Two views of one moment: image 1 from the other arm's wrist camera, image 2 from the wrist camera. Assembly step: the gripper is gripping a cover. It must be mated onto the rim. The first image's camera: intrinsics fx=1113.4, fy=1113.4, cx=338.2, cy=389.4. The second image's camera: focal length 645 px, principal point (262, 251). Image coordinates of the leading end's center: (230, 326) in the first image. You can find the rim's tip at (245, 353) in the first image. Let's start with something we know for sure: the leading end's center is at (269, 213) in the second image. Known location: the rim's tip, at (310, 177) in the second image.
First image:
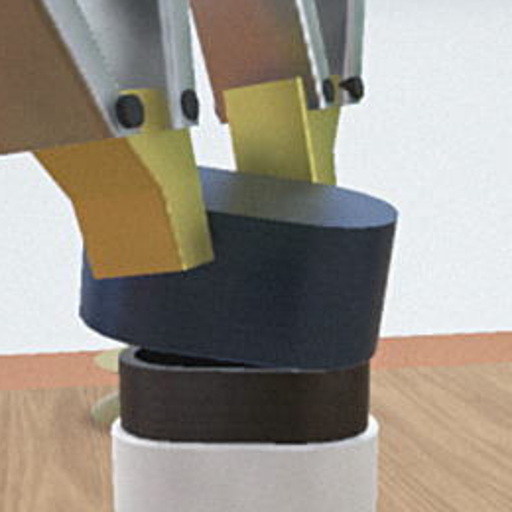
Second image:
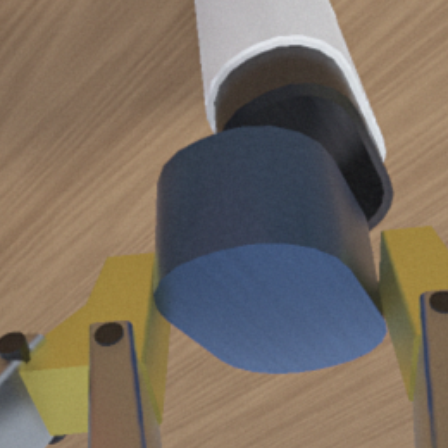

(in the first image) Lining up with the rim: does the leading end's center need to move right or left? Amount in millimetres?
2.6 mm right
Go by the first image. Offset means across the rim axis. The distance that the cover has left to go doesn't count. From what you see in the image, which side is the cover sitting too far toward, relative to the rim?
The left
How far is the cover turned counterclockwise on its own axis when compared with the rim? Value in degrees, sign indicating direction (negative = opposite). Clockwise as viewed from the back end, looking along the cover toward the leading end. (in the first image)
-1
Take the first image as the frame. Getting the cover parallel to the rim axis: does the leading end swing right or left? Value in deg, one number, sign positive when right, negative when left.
6
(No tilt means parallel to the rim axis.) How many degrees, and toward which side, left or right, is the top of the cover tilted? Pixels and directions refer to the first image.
6 degrees, right
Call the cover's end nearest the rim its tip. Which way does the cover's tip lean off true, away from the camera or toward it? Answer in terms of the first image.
Away
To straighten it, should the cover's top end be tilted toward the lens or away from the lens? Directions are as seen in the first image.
Away from the lens, 8 degrees.
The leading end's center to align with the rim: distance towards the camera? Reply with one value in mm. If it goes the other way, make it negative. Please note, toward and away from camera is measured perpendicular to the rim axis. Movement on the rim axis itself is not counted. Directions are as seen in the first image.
-9.7
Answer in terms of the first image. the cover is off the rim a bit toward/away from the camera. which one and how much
toward, 9.7 mm
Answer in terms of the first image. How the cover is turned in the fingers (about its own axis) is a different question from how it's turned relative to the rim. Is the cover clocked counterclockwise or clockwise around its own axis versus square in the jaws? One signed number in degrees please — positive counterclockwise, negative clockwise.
21
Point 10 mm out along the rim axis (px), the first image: (245, 300)
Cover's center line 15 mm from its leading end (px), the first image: (239, 245)
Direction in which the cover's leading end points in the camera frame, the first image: [-0.14, 0.92, 0.36]
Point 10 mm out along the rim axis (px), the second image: (319, 210)
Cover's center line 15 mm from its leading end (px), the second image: (274, 276)
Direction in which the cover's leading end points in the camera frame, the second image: [-0.06, -0.84, 0.54]
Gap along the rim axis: 6.9 mm
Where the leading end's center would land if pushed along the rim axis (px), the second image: (265, 191)
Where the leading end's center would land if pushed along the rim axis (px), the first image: (231, 364)
